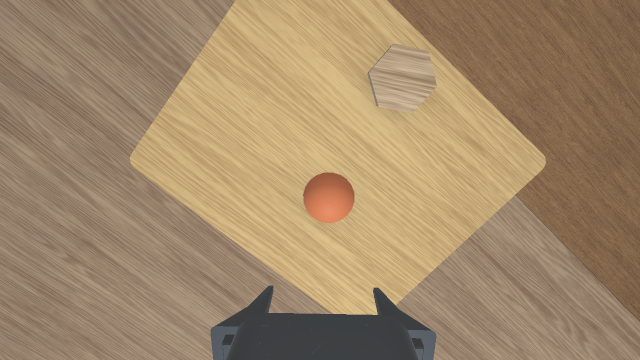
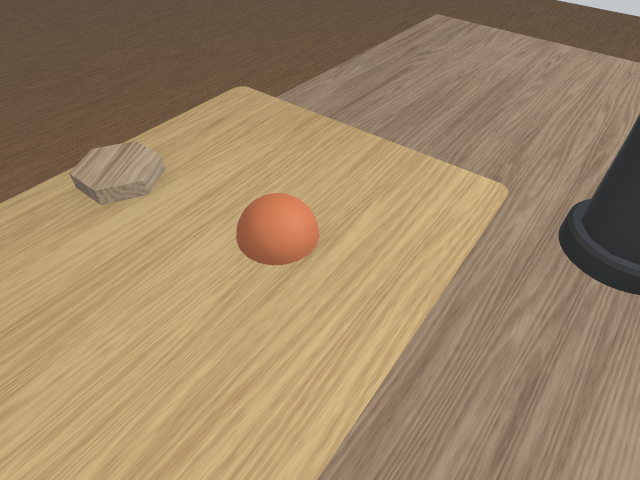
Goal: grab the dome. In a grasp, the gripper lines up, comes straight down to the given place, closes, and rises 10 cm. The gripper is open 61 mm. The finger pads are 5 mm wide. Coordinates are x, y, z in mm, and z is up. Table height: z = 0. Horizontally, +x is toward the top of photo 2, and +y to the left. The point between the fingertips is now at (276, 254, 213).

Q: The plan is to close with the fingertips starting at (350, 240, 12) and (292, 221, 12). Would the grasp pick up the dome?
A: No.
